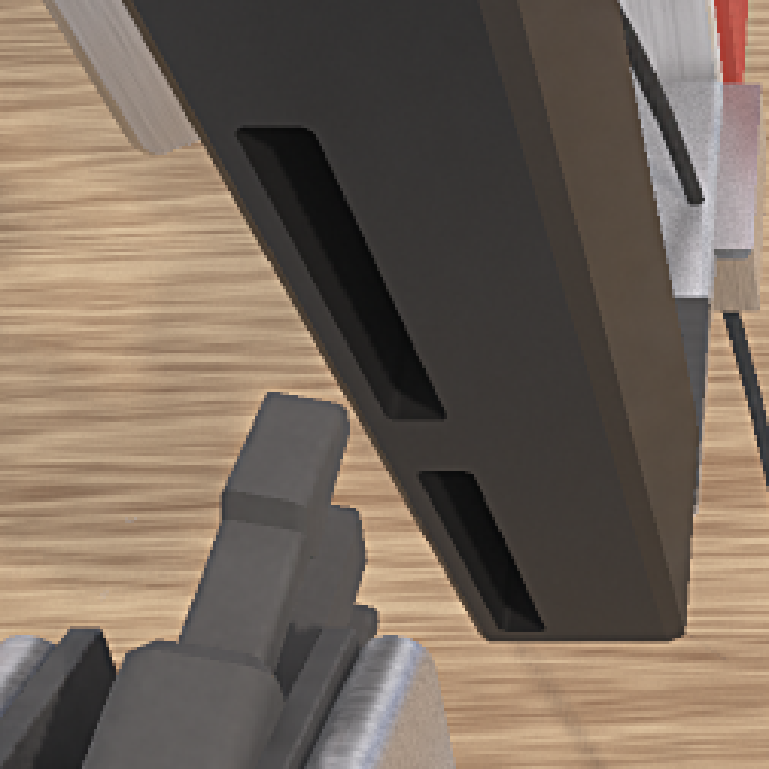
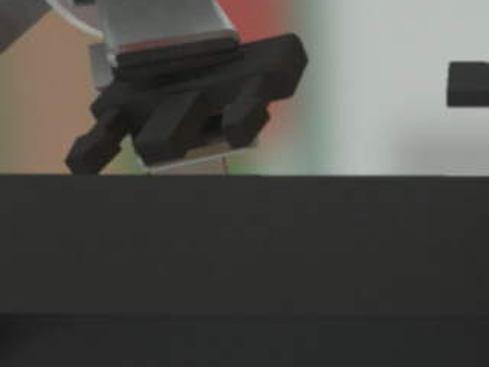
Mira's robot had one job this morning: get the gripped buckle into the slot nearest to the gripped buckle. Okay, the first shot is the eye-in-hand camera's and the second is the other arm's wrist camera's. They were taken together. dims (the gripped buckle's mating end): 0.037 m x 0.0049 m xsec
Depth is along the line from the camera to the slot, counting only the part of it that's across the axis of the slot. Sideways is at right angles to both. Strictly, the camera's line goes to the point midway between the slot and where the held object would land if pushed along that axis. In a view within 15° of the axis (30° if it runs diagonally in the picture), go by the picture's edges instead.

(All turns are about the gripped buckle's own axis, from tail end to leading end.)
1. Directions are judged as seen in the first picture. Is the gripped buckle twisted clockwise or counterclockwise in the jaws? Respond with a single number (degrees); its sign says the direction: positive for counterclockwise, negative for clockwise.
-13

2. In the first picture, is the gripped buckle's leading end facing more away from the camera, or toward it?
away
